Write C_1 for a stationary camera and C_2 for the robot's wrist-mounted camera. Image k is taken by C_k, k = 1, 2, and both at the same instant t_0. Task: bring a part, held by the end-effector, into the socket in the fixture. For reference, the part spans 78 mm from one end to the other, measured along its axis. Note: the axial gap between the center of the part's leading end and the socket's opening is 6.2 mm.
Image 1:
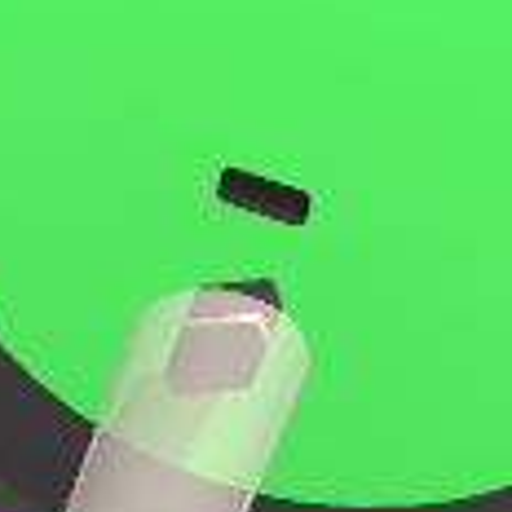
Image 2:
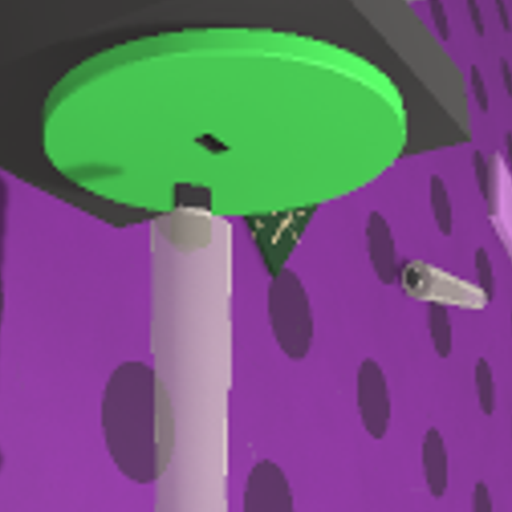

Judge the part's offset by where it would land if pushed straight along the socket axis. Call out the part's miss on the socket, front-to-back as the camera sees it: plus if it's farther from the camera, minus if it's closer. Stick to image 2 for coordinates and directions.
+3 mm

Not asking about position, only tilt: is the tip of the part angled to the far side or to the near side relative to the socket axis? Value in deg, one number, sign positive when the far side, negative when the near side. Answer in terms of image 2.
-1.2

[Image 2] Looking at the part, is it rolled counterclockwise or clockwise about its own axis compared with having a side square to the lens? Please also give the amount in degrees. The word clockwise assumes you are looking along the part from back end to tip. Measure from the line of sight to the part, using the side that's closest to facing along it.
Unclear from this view: somewhere between 58.0° clockwise and 8.0° clockwise. A closer look or another angle would help.

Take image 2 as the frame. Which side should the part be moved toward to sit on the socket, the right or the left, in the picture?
right

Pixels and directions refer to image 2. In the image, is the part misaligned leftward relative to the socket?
Yes

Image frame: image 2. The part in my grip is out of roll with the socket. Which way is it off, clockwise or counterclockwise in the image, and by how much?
Counterclockwise, by 31.3°.

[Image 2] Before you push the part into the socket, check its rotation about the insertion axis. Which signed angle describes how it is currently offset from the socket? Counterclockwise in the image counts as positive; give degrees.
+31.3°

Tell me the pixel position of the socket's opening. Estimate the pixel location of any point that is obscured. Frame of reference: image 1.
(264, 196)

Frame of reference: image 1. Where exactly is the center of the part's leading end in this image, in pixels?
(240, 296)

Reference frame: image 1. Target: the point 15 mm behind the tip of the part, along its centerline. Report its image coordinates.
(188, 427)

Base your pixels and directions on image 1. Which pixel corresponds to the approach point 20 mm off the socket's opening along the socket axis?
(191, 364)

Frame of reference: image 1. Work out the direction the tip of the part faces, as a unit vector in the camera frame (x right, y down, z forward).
[0.38, -0.62, 0.69]

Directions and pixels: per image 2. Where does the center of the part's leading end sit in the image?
(191, 187)

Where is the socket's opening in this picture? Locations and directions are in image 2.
(211, 144)

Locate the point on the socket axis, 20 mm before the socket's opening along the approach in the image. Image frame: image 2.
(212, 261)

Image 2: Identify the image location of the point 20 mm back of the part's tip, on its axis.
(191, 307)

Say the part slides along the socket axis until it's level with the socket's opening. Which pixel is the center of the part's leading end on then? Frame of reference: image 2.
(191, 152)

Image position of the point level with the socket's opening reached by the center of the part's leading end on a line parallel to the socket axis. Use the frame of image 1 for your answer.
(262, 245)

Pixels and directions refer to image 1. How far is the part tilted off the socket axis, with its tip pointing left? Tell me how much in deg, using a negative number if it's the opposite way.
1.0

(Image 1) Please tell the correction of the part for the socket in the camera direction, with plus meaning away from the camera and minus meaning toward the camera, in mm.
-4 mm

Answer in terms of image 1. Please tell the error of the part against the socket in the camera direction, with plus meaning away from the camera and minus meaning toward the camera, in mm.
+4 mm
